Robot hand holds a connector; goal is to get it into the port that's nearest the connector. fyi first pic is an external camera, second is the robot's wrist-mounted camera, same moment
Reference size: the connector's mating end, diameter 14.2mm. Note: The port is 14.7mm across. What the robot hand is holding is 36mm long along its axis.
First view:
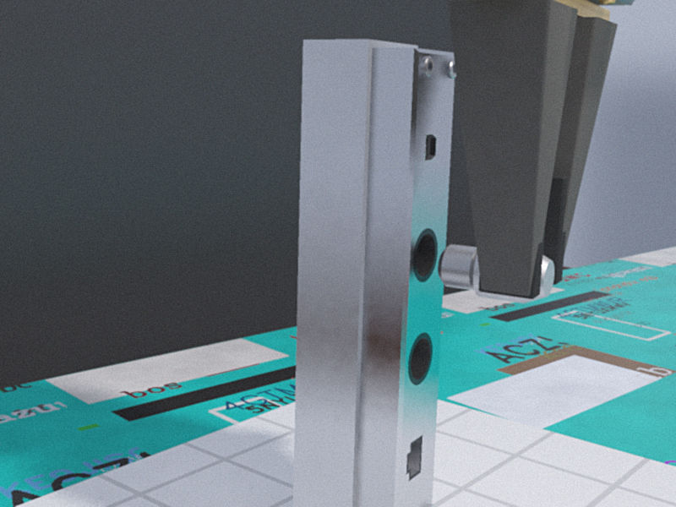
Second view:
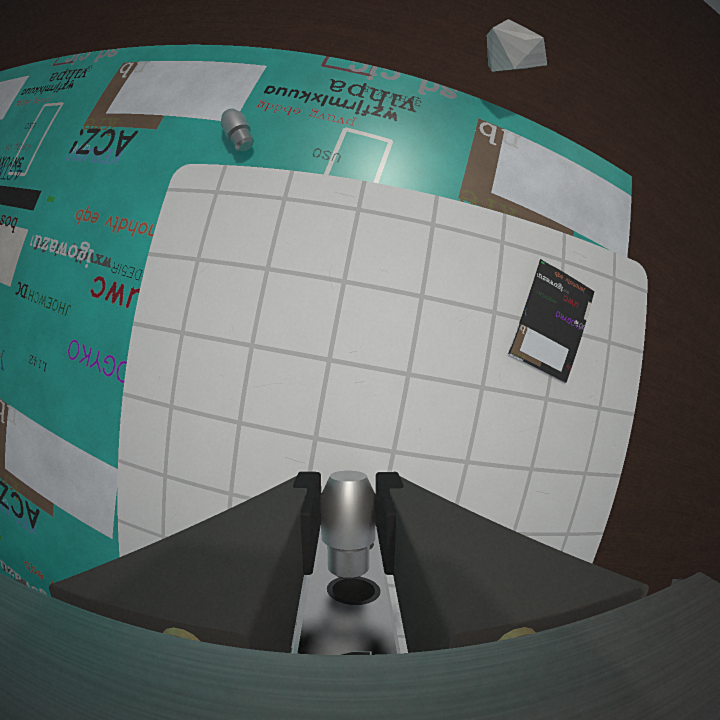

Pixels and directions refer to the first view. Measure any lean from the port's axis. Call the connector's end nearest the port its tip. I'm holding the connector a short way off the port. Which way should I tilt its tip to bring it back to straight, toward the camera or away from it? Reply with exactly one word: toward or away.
away

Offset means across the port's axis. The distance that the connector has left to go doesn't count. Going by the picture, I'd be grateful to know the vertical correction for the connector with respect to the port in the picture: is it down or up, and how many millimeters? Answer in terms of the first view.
Up, 2 mm

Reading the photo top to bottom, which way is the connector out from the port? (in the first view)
Toward the bottom

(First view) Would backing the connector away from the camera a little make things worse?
Yes
